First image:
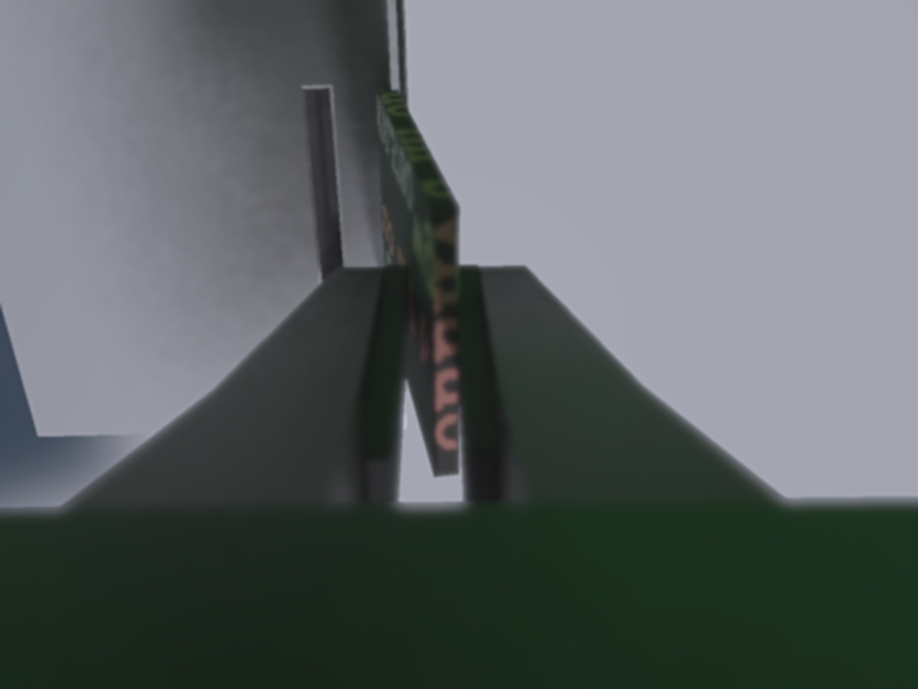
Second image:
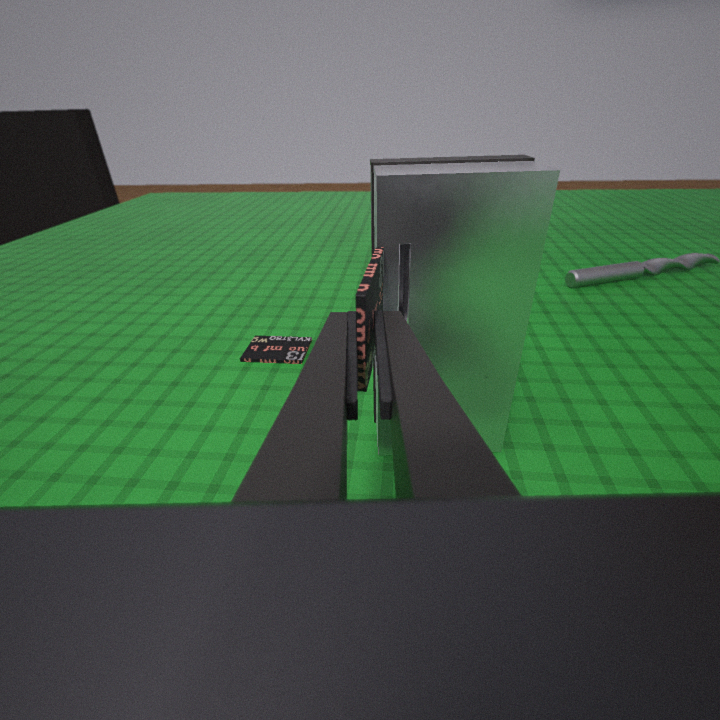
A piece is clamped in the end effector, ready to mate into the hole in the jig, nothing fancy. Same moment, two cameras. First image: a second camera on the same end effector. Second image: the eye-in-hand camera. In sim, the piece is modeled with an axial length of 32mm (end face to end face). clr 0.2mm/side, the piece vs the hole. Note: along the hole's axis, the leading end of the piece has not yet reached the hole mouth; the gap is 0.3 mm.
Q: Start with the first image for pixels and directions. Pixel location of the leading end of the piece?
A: (390, 202)
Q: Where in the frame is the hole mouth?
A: (326, 204)
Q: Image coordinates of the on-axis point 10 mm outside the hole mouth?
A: (316, 242)
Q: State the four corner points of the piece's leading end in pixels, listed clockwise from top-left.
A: (376, 89), (397, 88), (403, 302), (385, 304)
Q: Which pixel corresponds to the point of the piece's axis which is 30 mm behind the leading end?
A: (441, 341)
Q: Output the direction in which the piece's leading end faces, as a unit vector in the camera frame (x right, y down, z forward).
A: [-0.19, -0.49, 0.85]
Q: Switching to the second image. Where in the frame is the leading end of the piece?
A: (379, 289)
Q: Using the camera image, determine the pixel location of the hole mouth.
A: (403, 288)
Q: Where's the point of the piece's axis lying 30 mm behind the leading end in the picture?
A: (362, 342)
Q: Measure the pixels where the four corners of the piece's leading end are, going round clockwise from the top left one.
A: (376, 247), (383, 247), (382, 328), (375, 327)
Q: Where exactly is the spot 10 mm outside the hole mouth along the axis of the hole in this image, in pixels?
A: (407, 302)
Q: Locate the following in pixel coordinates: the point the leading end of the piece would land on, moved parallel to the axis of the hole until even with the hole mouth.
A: (379, 289)
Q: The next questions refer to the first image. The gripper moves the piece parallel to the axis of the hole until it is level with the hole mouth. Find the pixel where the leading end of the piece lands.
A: (390, 201)
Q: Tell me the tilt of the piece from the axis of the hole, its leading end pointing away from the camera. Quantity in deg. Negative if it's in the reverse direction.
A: 2
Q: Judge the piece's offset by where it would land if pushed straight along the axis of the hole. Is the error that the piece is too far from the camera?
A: No
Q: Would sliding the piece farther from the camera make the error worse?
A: No
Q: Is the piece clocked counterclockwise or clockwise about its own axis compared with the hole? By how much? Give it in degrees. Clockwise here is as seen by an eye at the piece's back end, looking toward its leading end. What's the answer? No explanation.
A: clockwise, 1°
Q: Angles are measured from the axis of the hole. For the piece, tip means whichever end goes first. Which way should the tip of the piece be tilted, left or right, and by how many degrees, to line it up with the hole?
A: Right, 10 degrees
